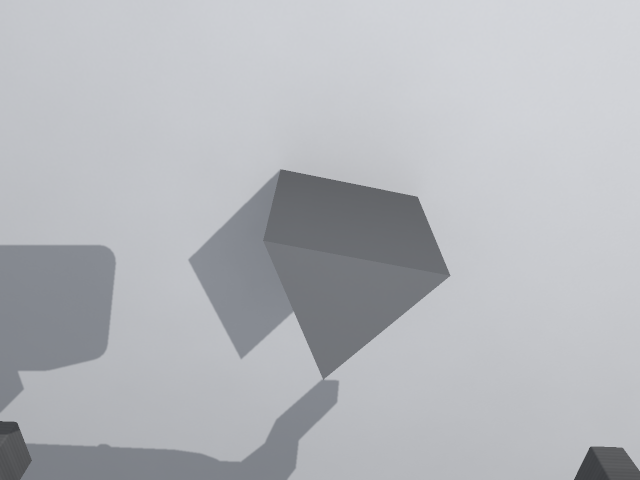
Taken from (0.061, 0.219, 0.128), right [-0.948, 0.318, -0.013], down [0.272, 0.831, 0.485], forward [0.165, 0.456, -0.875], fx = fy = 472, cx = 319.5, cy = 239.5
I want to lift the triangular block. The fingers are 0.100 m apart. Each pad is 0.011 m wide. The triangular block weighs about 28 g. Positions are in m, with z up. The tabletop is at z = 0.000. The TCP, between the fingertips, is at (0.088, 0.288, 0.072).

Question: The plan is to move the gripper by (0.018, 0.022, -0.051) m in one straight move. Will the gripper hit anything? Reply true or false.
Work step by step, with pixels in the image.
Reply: Path of the gripper's tip: (304, 454) to (279, 363)
Height above the table: 0.072 m to 0.021 m
Nothing is in the way.
Answer: false

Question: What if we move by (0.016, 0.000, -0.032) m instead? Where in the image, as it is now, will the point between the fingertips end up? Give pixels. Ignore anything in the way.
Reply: (250, 350)

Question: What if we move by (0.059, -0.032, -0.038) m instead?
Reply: (35, 281)

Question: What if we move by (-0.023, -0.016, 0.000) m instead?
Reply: (411, 362)

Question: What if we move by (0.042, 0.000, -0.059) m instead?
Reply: (181, 310)
